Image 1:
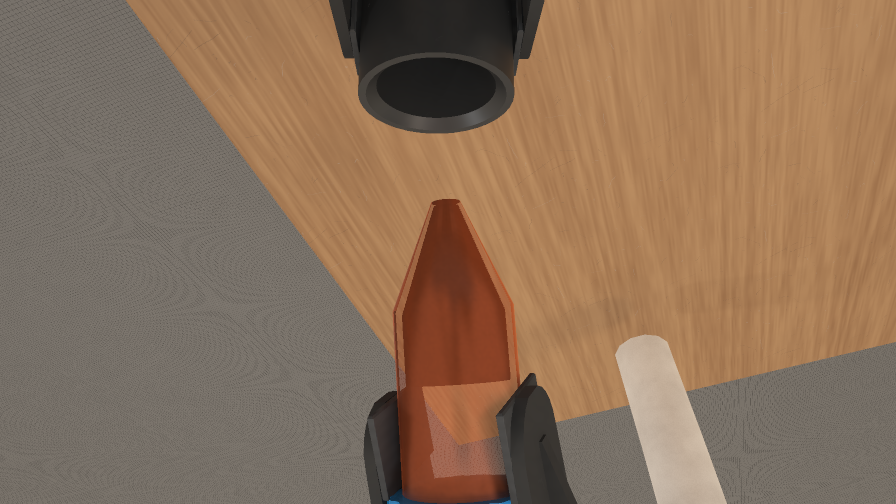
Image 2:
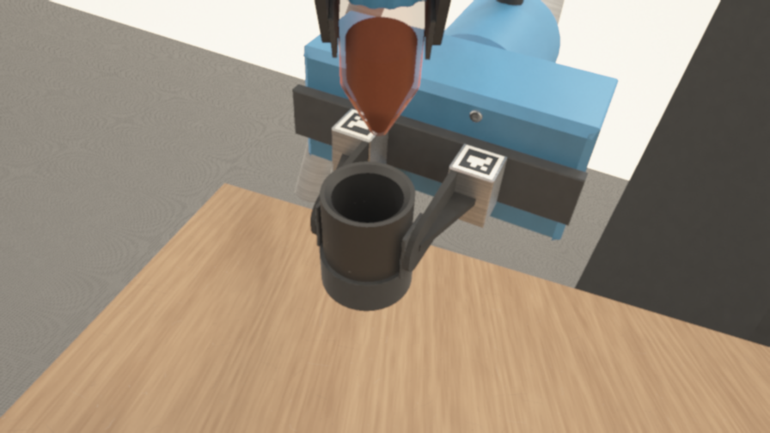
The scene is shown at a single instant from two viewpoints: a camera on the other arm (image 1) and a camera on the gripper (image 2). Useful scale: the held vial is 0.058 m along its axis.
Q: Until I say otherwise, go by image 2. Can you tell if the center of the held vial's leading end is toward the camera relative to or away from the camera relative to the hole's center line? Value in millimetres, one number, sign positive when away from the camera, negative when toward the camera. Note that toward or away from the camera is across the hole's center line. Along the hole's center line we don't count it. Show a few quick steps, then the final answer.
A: Image 2: tip at (378, 129), hole at (367, 192)
Image 1: tip at (445, 202), hole at (436, 97)
Let g be the gap along the axis, d the offset away from image 2's camera, and s the offset to the right in image 2
s ≈ 3.1 mm
In image 2 it looks 18.7 mm out along the axis: 0.73 g + 0.68 d - 0.01 s = 18.7
In image 1 it looks 18.7 mm out along the axis: 0.86 g - 0.45 d - 0.22 s = 18.7
Solving: g = 23.7 mm, d = 2.1 mm
So: 2.1

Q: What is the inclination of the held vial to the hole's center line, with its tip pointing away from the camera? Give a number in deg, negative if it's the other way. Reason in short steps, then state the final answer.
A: Tip at (378, 129)
30 mm back along its center line: (381, 46)
If it were straight, that would be at (381, 36)
The difference has a component of 9.3 px toward the camera
At about 1.93 px/mm, that's 9.3 / 1.93 = 4.8 mm
Its rear end leans asin(4.8 / 30) = 9° that way, so its tip points away from the camera
So: 9

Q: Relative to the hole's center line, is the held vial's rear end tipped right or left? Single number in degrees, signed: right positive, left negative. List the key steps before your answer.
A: Tip at (378, 129)
30 mm back along its center line: (381, 46)
If it were straight, that would be at (381, 36)
The difference has a component of 0.1 px left
At about 3.89 px/mm, that's 0.1 / 3.89 = 0.0 mm
Its rear end leans asin(0.0 / 30) = 0° that way
So: 0

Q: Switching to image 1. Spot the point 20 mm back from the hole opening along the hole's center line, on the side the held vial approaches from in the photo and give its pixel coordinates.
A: (435, 191)

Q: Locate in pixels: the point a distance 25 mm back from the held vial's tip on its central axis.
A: (455, 340)

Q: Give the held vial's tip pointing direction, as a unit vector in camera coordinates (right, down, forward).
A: [-0.07, -0.98, 0.16]

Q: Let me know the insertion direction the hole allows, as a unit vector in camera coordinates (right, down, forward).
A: [0.00, -0.95, 0.31]

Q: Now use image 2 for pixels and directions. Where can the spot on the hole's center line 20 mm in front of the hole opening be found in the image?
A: (368, 143)

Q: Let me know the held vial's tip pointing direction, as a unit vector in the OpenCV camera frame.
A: [-0.02, 0.59, 0.81]

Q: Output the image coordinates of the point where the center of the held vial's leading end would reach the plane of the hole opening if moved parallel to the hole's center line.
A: (377, 188)

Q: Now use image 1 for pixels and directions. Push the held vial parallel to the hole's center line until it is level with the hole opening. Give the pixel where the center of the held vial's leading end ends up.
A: (445, 88)
